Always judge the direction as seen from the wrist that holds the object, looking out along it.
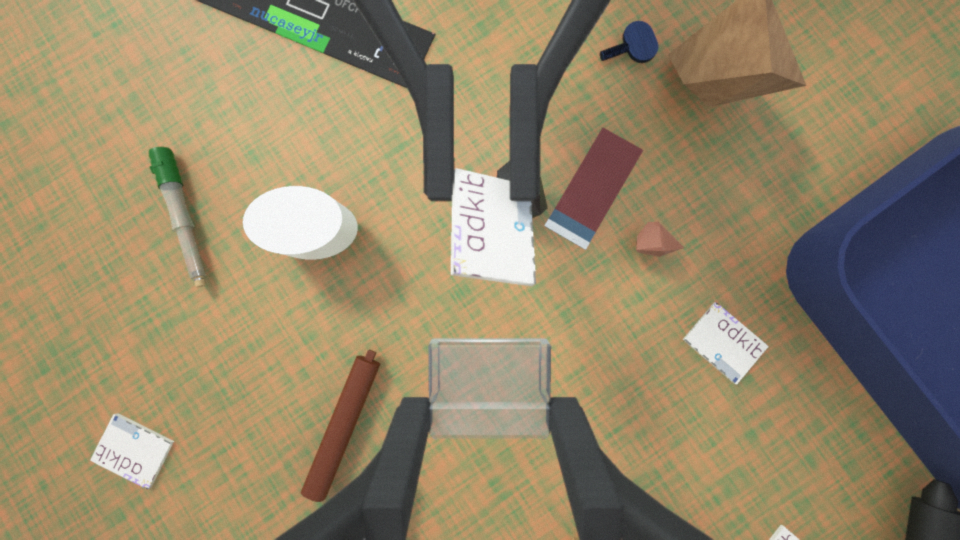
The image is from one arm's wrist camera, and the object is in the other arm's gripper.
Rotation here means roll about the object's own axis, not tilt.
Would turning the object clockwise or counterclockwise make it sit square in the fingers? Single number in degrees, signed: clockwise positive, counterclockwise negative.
22
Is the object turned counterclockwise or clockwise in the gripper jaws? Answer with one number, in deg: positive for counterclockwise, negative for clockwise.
22
